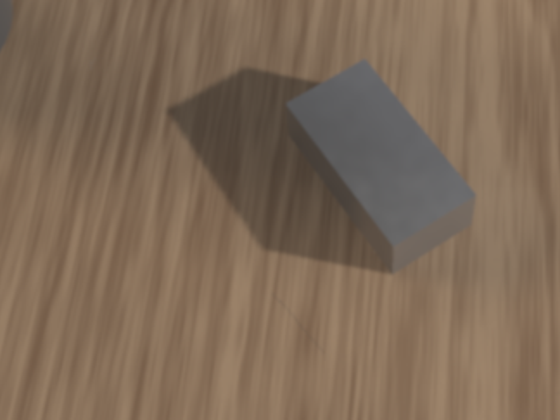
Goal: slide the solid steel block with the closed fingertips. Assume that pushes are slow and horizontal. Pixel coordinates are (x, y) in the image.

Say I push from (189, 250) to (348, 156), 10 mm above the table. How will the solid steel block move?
It slides, and turns clockwise by about 30° (seen from above).
